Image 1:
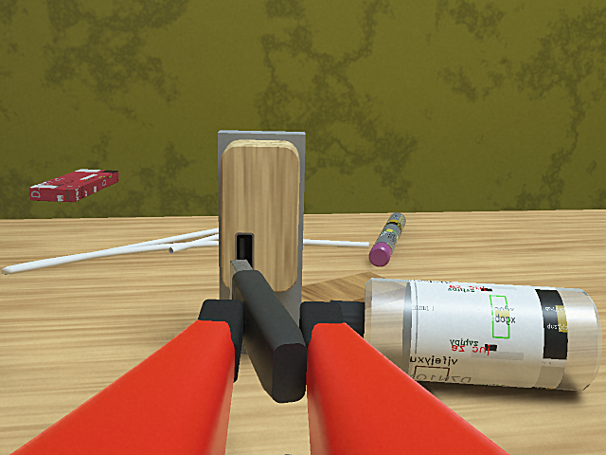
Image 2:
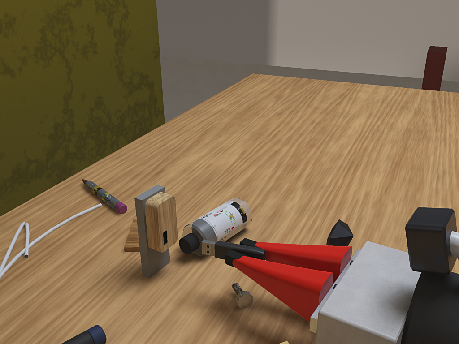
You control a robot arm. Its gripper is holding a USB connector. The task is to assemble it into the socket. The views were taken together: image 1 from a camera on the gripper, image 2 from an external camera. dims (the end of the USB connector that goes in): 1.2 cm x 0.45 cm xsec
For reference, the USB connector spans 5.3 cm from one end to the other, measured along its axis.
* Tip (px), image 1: (238, 280)
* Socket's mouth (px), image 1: (244, 252)
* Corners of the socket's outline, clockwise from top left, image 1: (236, 234), (252, 234), (252, 270), (236, 270)
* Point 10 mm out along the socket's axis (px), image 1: (242, 262)
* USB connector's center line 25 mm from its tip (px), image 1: (257, 316)
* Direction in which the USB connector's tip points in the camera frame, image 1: [-0.28, -0.25, 0.93]
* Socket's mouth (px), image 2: (165, 237)
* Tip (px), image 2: (202, 246)
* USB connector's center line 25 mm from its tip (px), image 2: (231, 251)
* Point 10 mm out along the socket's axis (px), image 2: (174, 241)
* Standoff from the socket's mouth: 40.3 mm
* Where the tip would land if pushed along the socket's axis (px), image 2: (165, 233)
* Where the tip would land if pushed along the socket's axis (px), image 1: (245, 240)

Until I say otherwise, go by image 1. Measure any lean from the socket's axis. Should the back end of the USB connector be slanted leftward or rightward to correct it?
It should be slanted leftward.

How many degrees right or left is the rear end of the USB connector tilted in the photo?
14° right.

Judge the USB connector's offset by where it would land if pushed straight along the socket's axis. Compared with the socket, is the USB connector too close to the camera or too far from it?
Too close

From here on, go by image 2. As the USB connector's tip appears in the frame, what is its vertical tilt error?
Tip tilted down

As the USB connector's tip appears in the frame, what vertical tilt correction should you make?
Tip tilted up
